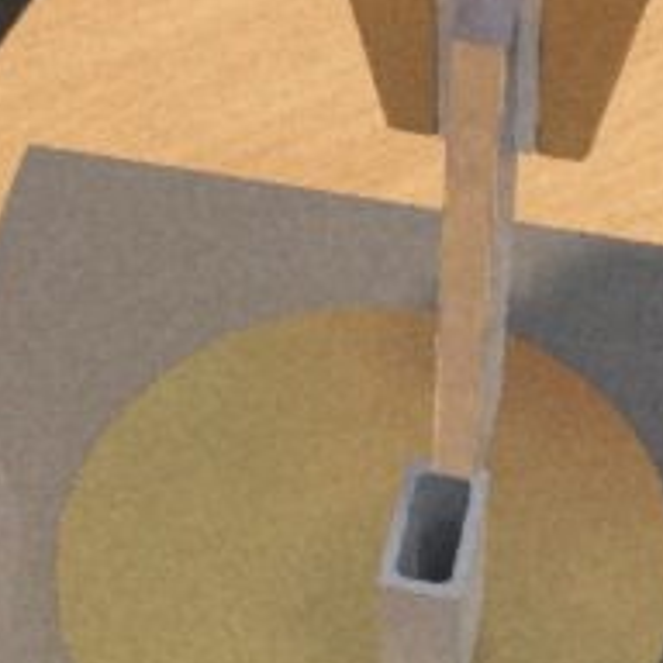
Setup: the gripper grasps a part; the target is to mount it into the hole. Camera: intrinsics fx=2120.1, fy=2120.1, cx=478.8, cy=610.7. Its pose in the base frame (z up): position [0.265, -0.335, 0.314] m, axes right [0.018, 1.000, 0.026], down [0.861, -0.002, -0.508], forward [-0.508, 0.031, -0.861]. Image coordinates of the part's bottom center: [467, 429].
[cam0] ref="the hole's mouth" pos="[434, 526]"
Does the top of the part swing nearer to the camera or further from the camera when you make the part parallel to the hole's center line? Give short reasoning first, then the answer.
If it were straight, the part would be seen about 35° from end-on
It's seen about 42° from end-on
Its top leans 42 - 35 = 7° further from the camera, so its bottom points nearer to the camera
Final answer: Nearer

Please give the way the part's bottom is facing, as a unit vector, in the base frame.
[0.12, -0.02, -0.99]

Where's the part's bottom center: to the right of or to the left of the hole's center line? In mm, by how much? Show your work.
Bottom at [467, 429], hole at [434, 526]
Gap along the axis ≈ 22.2 mm
Pushed straight in, it lands at [463, 523]
Its miss has a component of 29.1 px to the right
Scale that way ≈ 7.32 px/mm
Offset = 29.1 / 7.32 = 4.0 mm
Final answer: Right, 4.0 mm

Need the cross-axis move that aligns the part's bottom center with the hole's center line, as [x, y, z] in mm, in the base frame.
[0.4, -4.0, 0.0]

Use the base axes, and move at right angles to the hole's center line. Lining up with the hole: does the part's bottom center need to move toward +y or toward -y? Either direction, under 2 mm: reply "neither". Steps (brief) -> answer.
Move to the right ≈ -4.0 mm, along [0.03, 1.00, 0.00]
Move further from the camera ≈ -0.5 mm, along [-1.00, 0.03, 0.00]
y: -4.0 × 1.0 + -0.5 × 0.03 = -4.0 mm
Final answer: -y

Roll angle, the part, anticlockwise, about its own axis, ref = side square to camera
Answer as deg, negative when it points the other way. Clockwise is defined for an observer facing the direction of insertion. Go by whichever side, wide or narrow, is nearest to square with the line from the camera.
-9

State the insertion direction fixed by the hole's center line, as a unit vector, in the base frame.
[0.00, 0.00, -1.00]

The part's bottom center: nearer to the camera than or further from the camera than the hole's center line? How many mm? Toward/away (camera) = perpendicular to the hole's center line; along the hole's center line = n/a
Further, 0.5 mm

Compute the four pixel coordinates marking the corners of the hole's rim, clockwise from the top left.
[419, 469], [474, 478], [450, 585], [393, 575]

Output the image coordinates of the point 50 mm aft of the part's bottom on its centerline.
[485, 120]

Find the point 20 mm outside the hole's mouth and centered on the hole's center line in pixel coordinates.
[435, 442]

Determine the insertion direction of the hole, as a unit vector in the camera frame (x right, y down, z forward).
[-0.03, 0.51, 0.86]

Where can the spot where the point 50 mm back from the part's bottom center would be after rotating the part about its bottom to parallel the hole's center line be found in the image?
[476, 158]
